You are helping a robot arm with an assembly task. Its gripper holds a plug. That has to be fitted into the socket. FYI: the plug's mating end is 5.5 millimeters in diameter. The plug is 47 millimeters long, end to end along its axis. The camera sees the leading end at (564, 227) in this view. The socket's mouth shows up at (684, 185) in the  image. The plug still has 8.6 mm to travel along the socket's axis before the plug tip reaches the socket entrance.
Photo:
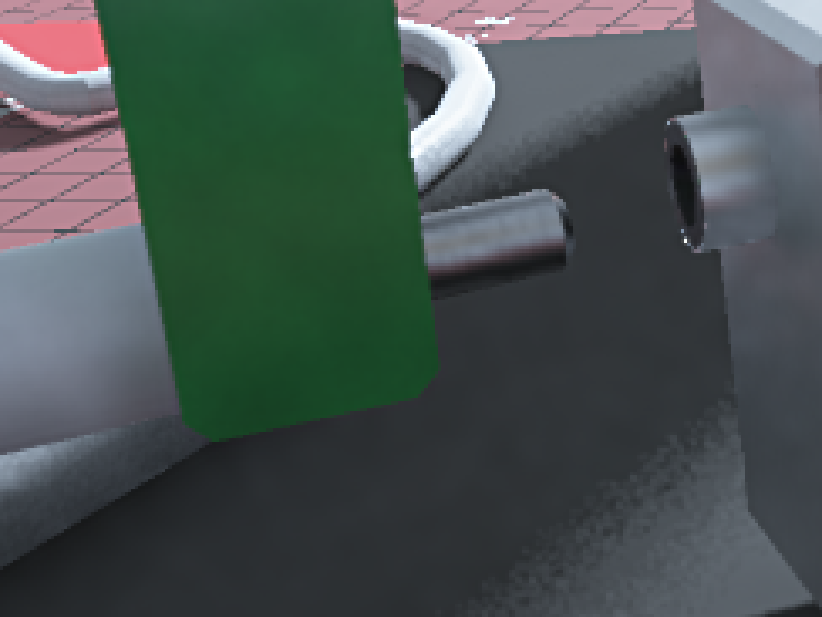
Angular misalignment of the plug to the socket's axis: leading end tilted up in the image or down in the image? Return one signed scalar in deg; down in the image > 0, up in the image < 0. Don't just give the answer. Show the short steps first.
Leading end at (564, 227)
30 mm back along its center line: (93, 332)
If it were straight, that would be at (91, 320)
The difference has a component of 11.9 px down in the image
At about 16.37 px/mm, that's 11.9 / 16.37 = 0.7 mm
Its back end leans asin(0.7 / 30) = 1° that way, so its leading end points up in the image
So: -1
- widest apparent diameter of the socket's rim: 85 px
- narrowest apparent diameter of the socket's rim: 20 px
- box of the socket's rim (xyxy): [671, 143, 696, 226]
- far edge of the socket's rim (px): (674, 187)
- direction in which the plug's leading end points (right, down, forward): [0.91, -0.18, 0.37]
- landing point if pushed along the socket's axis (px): (689, 202)
